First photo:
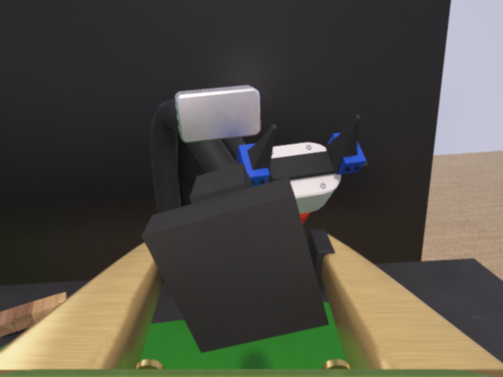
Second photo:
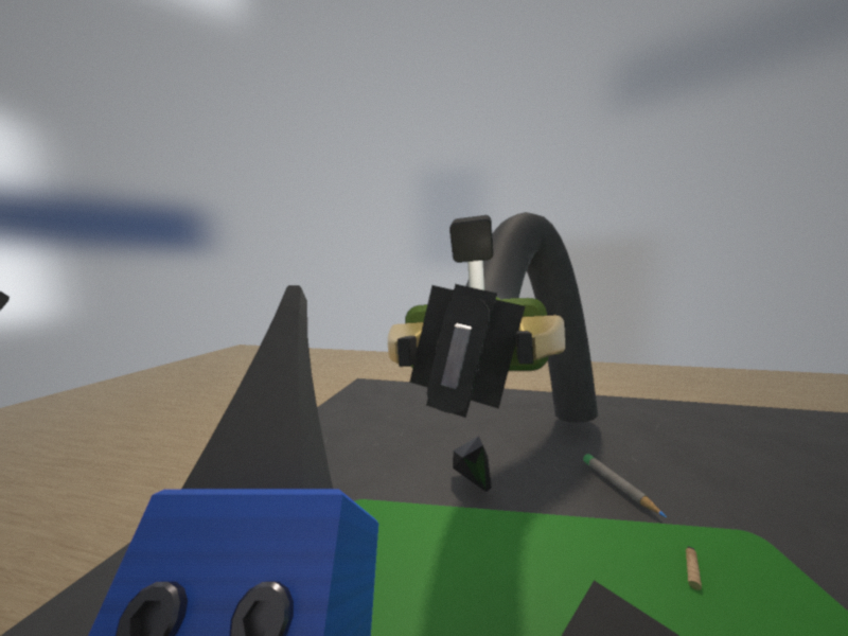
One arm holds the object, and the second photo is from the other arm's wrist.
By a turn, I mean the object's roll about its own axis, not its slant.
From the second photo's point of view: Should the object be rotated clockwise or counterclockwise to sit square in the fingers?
counterclockwise
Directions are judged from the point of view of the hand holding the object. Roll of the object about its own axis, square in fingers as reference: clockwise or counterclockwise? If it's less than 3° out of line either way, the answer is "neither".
counterclockwise
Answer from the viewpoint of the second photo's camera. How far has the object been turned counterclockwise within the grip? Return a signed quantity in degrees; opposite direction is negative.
-17
